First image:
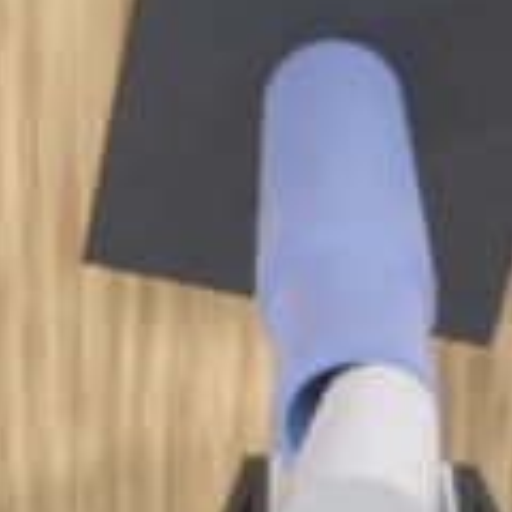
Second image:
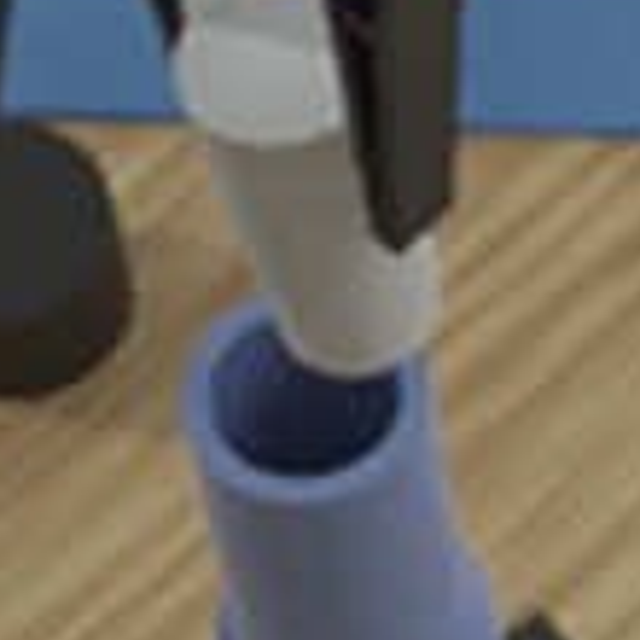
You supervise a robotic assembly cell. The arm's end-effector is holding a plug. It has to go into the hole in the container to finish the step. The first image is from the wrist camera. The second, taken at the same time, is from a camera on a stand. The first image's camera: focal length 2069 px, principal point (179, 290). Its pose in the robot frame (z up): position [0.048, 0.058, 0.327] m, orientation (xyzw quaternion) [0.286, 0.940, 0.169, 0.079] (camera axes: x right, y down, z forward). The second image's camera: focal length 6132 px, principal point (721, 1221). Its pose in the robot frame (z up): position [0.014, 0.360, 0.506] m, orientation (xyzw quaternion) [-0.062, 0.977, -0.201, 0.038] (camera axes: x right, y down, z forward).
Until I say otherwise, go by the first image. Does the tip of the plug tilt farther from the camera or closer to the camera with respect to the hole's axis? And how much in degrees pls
1° farther
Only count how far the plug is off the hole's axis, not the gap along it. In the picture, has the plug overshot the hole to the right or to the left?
It has overshot to the right.
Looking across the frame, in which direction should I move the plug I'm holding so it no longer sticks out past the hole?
To the left.
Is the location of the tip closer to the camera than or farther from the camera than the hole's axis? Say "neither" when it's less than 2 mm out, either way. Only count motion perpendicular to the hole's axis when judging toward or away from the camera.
closer
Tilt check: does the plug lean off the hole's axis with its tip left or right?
right
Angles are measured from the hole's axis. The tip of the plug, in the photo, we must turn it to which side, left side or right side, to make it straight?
left
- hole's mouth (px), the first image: (353, 424)
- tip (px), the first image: (378, 416)
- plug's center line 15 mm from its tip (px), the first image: (367, 482)
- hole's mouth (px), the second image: (305, 393)
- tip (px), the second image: (359, 307)
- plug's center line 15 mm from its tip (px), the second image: (320, 178)
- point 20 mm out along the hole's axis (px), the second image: (273, 242)
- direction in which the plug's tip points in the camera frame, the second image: [0.13, 0.46, 0.88]
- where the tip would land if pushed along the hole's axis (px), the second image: (371, 367)
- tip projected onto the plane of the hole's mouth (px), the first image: (375, 384)
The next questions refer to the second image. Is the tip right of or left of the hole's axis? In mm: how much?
5 mm right
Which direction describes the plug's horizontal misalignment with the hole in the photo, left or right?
Right
